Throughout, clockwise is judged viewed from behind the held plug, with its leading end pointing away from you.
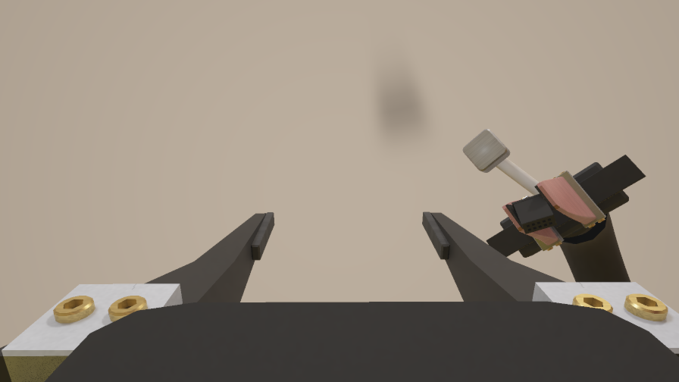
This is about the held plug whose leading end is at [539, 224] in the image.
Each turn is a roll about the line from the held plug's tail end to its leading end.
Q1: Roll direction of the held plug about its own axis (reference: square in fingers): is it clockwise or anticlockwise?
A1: Anticlockwise
